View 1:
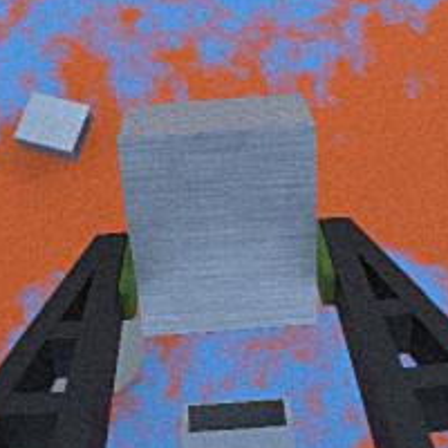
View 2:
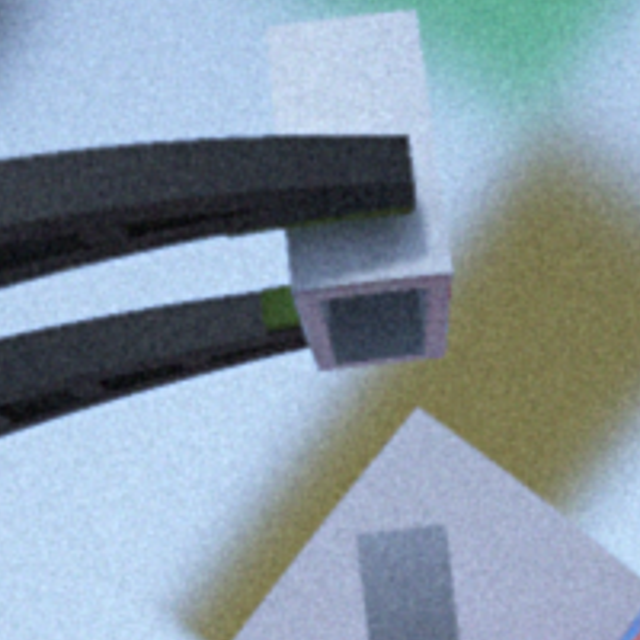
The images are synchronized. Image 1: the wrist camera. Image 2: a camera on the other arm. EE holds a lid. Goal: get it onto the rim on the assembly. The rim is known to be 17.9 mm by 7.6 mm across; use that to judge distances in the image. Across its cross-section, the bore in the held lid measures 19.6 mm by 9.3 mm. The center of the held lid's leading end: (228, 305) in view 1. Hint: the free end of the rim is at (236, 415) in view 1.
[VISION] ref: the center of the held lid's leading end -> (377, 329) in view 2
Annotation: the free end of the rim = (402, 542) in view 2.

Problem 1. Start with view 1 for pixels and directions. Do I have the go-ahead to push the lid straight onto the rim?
Yes. It's lined up and straight, so slide it straight on.
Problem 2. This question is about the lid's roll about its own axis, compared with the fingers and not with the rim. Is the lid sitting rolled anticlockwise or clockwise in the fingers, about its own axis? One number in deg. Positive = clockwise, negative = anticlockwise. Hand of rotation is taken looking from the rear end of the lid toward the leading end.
0.0
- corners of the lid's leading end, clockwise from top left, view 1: (149, 287), (304, 276), (316, 325), (144, 337)
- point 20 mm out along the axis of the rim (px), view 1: (229, 312)
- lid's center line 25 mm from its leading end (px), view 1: (217, 142)
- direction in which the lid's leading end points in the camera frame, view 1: [0.06, 0.87, 0.49]
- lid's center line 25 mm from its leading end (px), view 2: (351, 111)
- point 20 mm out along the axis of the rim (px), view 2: (378, 339)
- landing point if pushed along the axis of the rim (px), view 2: (402, 542)
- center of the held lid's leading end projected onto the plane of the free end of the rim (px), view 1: (236, 415)
